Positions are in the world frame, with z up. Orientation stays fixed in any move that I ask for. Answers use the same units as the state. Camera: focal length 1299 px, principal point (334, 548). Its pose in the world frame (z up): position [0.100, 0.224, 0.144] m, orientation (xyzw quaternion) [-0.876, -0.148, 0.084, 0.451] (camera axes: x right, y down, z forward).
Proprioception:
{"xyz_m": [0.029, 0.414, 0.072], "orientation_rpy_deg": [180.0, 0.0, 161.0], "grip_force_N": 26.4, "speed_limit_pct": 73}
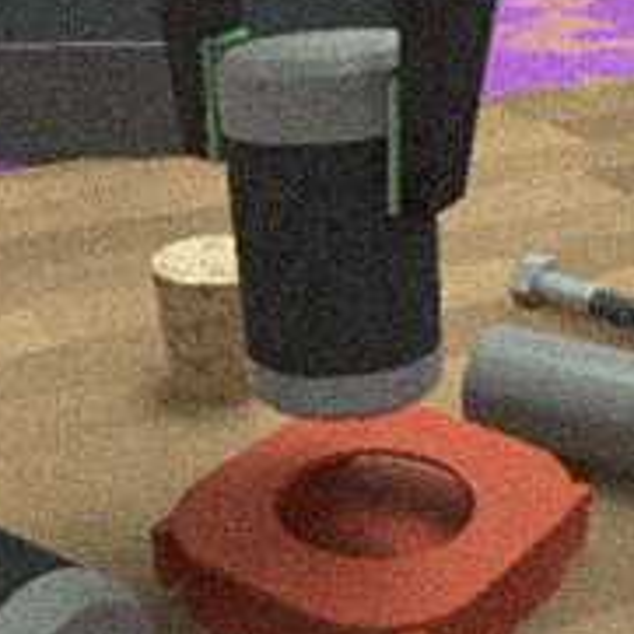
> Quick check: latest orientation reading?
[180.0, 0.0, 161.0]

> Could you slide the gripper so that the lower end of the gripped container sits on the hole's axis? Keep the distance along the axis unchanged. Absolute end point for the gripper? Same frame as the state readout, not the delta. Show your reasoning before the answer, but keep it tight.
Now at [0.029, 0.414, 0.072]
Move by [0.006, -0.004, 0.000]
x: 0.029 + 0.006 = 0.035
y: 0.414 - 0.004 = 0.410
z: 0.072 + 0.000 = 0.072
Answer: [0.035, 0.410, 0.072]
